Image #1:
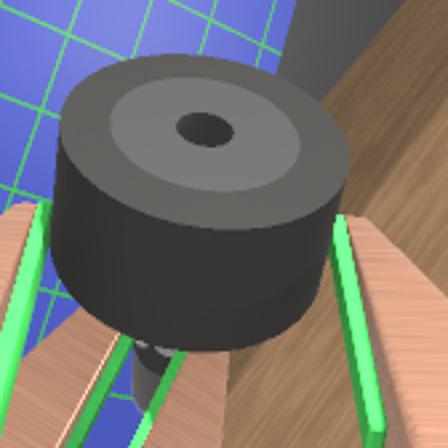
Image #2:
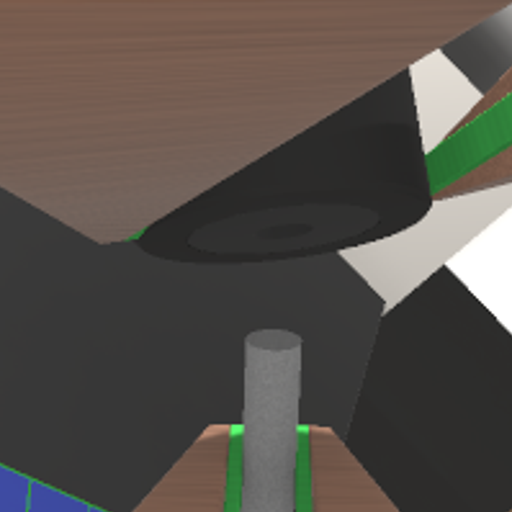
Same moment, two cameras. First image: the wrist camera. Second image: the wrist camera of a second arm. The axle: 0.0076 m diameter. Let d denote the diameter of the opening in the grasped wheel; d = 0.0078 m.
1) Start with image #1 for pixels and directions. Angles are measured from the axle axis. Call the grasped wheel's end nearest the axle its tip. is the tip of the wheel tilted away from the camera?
no
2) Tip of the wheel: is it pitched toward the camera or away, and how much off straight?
Toward, 29.6°
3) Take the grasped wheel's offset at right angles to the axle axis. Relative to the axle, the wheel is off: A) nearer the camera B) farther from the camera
A
